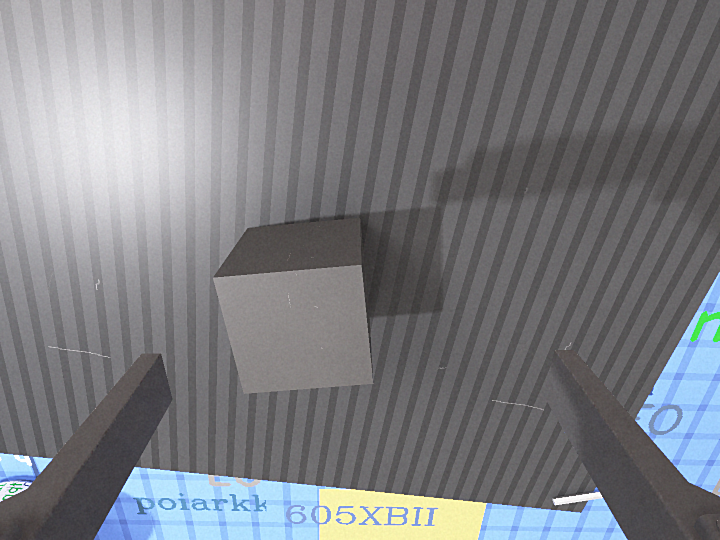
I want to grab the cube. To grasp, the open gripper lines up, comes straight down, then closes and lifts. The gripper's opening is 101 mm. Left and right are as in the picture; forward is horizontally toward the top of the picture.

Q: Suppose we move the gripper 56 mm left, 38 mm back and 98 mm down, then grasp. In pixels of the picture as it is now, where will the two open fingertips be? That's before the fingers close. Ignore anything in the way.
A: [150, 311] and [347, 310]

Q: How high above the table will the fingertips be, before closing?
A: 40 mm

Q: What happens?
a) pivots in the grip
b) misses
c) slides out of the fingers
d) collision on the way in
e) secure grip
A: d
